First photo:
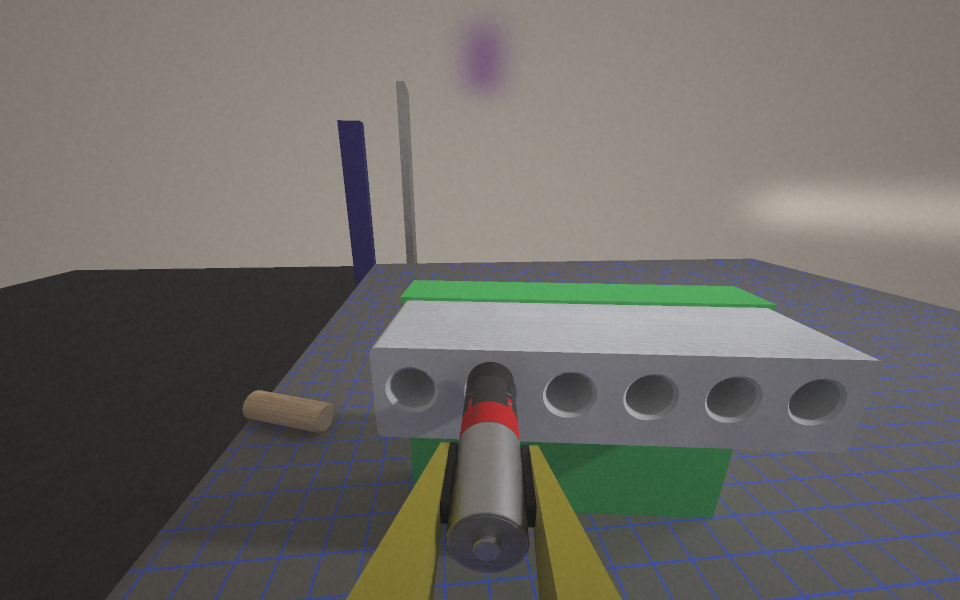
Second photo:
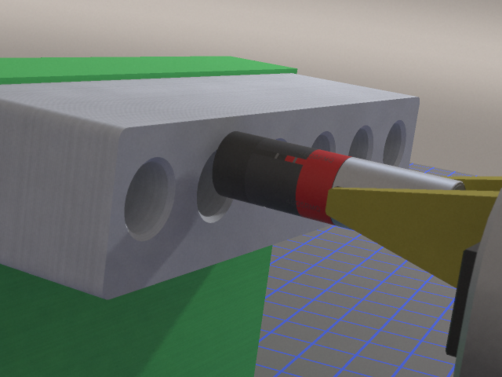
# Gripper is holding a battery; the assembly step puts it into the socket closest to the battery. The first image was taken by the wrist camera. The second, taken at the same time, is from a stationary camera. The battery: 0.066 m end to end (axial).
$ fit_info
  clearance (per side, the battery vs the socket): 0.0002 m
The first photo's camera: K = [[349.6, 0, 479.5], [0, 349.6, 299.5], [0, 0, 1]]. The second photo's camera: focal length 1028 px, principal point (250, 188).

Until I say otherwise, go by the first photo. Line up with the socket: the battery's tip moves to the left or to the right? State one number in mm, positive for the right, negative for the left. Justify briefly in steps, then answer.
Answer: Tip at (490, 382), socket at (490, 392)
Gap along the axis ≈ 2.5 mm
Pushed straight in, it lands at (490, 378)
Its miss has a component of 0.3 px to the right
Scale that way ≈ 2.49 px/mm
Offset = 0.3 / 2.49 = 0.1 mm
=> -0.1
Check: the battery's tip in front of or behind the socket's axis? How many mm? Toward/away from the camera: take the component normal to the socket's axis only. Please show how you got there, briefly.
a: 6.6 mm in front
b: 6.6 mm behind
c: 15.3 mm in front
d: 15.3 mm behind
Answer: The first photo: tip at (490, 382), socket at (490, 392)
The second photo: tip at (229, 163), socket at (218, 184)
Let g be the gap along the axis, d the offset away from the first photo's camera, and s the offset to the right in the first photo
s ≈ 0.1 mm
In the first photo it looks -4.1 mm out along the axis: 0.55 g + 0.83 d = -4.1
In the second photo it looks 1.4 mm out along the axis: 0.87 g + 0.12 d + 0.48 s = 1.4
Solving: g = 2.5 mm, d = -6.6 mm
=> a
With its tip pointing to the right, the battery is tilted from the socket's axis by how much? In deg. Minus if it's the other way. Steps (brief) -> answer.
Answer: Tip at (490, 382)
50 mm back along its center line: (488, 487)
If it were straight, that would be at (488, 487)
The difference has a component of 0.0 px to the right
At about 3.89 px/mm, that's 0.0 / 3.89 = 0.0 mm
Its tail end leans asin(0.0 / 50) = 0° that way
=> 0
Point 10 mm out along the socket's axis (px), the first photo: (489, 407)
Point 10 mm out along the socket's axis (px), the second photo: (249, 192)
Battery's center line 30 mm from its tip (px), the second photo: (326, 187)
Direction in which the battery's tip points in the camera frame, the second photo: [-0.86, -0.22, 0.47]
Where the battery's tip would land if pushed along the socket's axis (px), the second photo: (221, 161)
